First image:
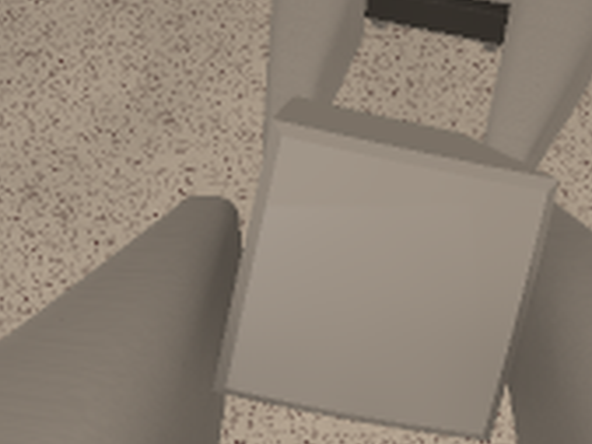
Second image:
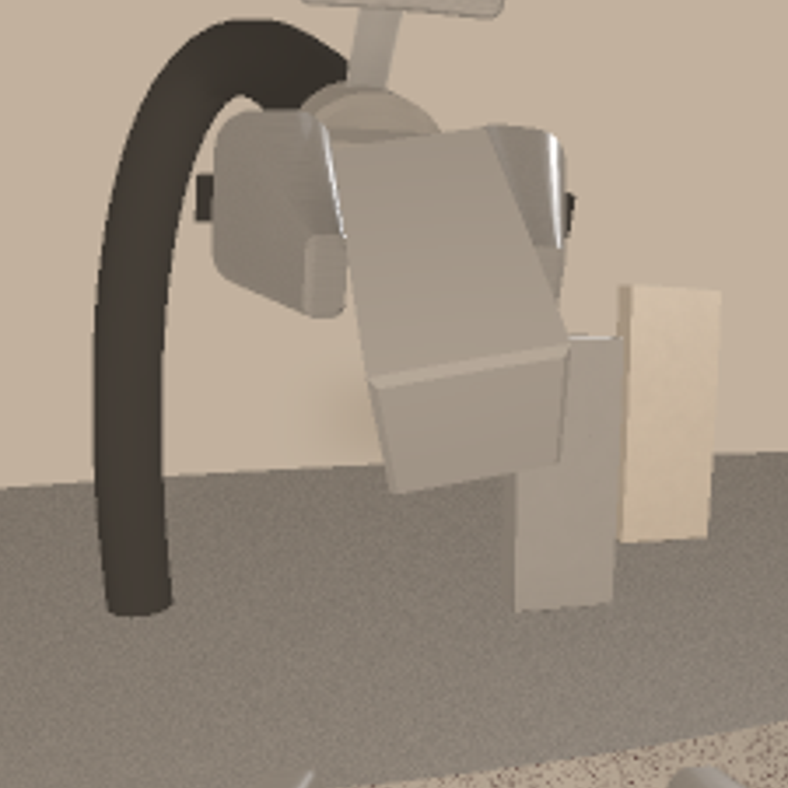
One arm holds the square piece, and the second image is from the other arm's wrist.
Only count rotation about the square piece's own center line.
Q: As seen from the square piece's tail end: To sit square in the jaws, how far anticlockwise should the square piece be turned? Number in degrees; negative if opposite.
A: 13

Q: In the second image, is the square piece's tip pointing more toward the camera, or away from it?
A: toward

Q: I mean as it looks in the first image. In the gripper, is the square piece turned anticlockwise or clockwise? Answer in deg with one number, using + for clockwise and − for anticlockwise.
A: 13

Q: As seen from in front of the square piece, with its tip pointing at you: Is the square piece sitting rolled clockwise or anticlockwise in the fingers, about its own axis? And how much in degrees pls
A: 13 degrees anticlockwise

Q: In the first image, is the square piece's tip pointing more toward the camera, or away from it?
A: away

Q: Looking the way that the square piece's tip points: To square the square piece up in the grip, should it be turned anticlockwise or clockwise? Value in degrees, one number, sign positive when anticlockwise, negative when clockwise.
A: 13
